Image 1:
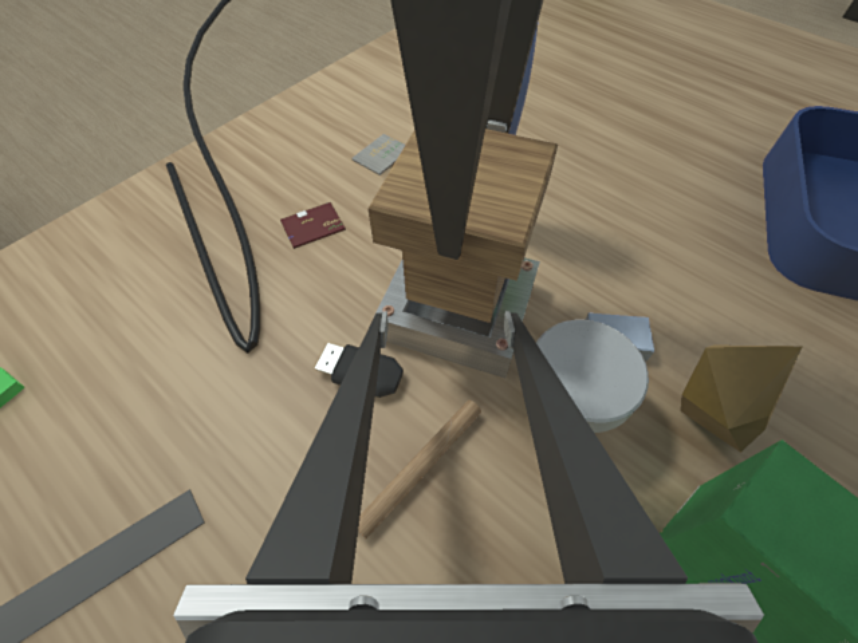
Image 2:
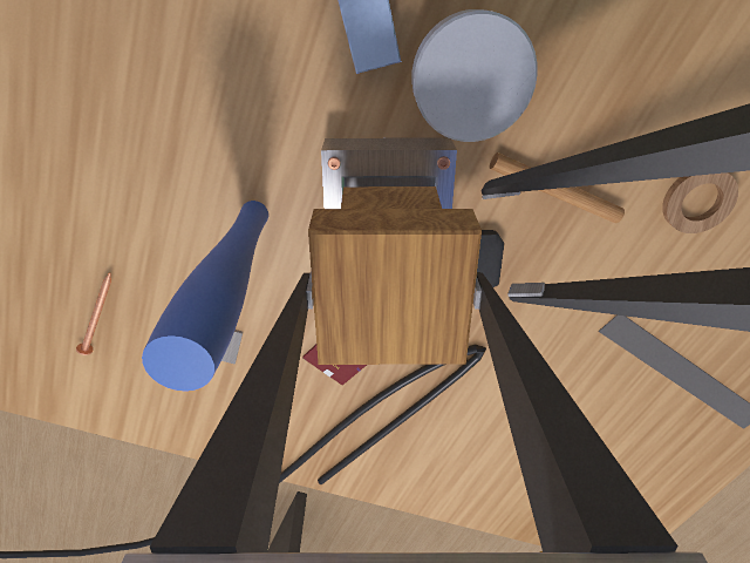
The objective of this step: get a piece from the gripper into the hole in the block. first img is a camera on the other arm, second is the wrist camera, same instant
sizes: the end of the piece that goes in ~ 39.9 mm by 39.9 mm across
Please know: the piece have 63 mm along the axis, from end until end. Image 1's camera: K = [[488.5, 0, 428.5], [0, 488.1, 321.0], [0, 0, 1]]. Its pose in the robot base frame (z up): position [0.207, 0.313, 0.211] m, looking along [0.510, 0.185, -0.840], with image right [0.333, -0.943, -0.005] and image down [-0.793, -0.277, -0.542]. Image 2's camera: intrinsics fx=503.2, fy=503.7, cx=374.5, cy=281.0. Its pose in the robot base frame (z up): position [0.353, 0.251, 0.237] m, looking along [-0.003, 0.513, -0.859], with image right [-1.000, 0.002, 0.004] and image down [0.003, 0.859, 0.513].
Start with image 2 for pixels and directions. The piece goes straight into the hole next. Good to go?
Yes. It's lined up and straight, so slide it straight in.
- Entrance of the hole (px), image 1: [459, 289]
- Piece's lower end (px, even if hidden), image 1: [460, 279]
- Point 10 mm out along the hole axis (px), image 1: [460, 276]
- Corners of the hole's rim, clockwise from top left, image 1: [433, 248], [511, 268], [488, 335], [404, 310]
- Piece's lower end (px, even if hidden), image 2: [389, 227]
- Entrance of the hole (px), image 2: [389, 220]
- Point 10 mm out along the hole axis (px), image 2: [389, 229]
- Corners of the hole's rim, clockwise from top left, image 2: [343, 178], [435, 178], [430, 259], [346, 259]
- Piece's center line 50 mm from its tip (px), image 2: [392, 285]
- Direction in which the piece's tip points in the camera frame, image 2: [0.00, -0.52, 0.86]
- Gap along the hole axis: 8 mm
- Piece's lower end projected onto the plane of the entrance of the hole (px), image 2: [388, 220]
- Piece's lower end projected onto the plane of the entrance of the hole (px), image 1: [459, 288]
